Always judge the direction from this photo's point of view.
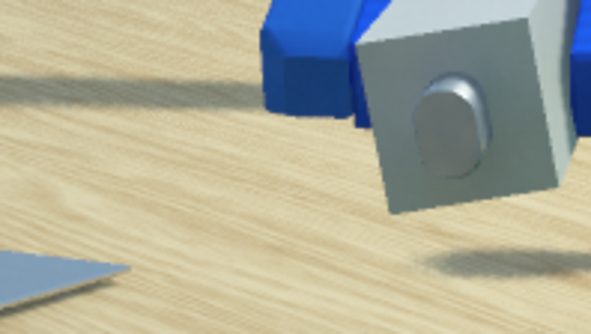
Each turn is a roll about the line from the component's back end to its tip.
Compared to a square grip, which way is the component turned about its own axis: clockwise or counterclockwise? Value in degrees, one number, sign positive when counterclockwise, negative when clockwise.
12
